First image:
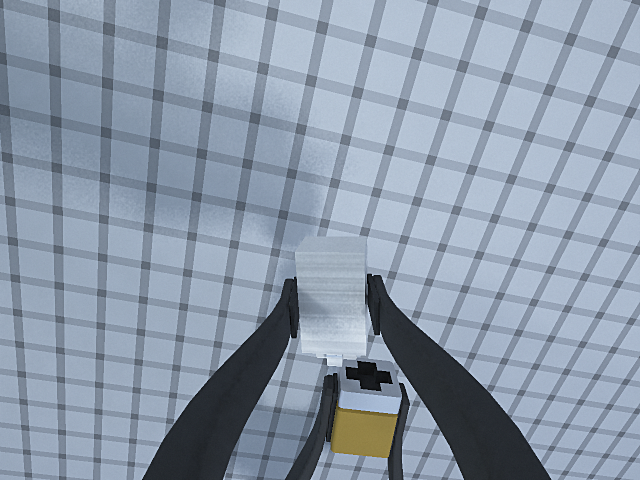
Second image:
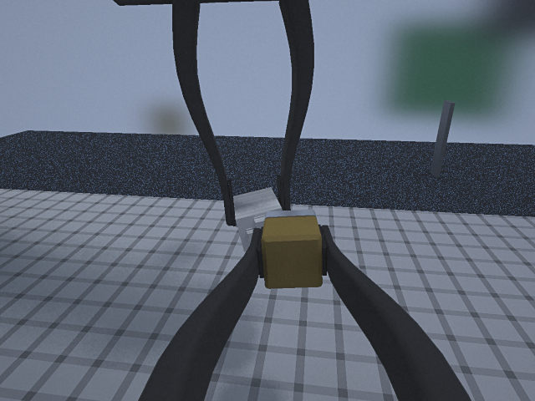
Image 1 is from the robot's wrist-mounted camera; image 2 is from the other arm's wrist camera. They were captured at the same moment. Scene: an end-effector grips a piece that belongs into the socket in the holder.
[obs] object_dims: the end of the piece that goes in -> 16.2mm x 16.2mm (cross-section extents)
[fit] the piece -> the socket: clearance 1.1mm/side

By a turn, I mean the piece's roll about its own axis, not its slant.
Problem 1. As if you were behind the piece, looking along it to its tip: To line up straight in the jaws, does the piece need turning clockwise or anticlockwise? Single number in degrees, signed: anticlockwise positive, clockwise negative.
8.4
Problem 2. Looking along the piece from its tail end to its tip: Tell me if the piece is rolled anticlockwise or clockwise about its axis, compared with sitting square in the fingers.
Clockwise
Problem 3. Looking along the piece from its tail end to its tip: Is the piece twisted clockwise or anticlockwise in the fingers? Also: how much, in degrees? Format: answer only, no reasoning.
8.4° clockwise
